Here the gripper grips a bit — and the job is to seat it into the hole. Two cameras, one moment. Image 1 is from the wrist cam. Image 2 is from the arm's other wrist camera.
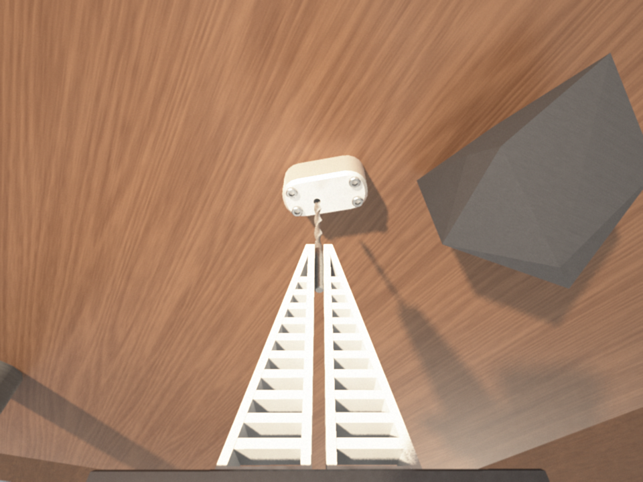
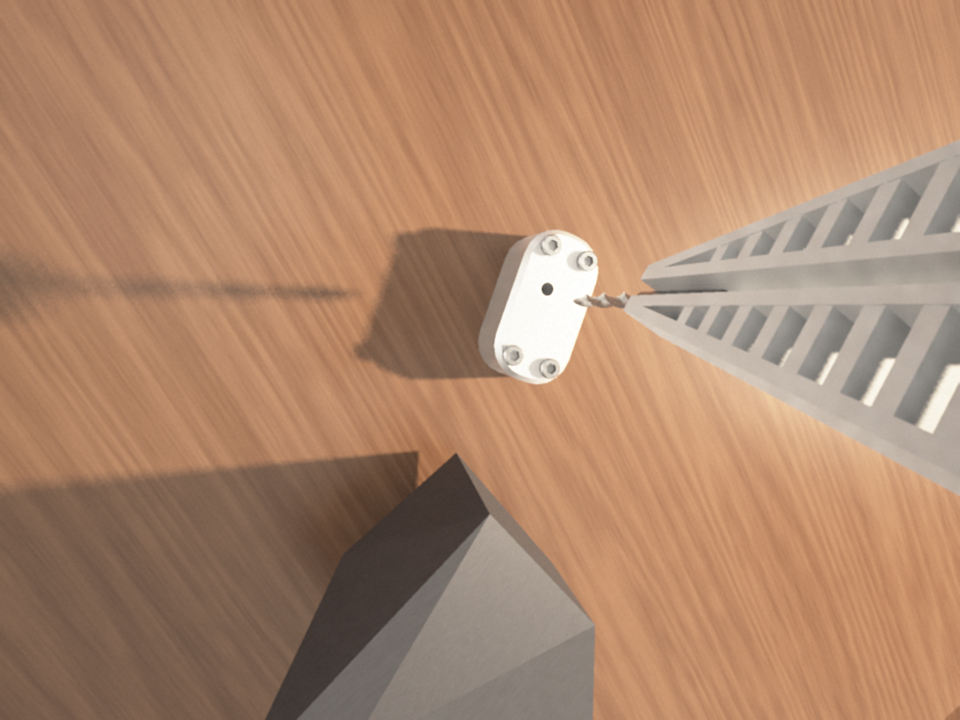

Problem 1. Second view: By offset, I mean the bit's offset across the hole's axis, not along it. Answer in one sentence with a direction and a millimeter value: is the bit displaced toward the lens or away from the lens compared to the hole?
It is displaced 4 mm away from the lens.
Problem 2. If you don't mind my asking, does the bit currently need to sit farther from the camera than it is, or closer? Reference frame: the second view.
closer
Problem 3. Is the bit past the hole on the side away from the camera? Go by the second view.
Yes
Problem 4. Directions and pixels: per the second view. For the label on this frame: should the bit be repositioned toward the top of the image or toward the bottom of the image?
Top
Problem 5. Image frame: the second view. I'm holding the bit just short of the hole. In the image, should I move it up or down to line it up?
up
